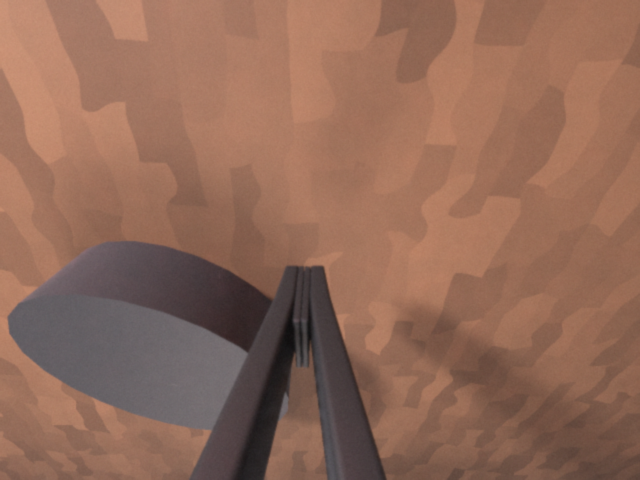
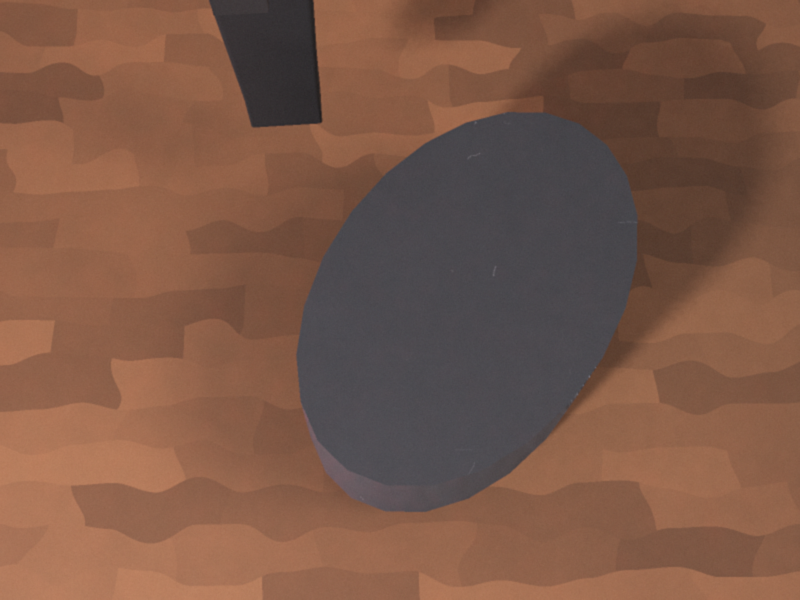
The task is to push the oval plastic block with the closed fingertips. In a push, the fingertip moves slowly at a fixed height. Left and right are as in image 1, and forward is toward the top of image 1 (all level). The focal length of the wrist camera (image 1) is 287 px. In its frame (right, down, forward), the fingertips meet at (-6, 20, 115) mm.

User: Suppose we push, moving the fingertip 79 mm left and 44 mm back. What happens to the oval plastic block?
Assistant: It slides, and turns counterclockwise by about 15° (seen from above).

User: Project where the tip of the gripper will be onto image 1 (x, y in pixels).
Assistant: (144, 357)

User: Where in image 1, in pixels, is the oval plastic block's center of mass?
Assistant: (181, 343)
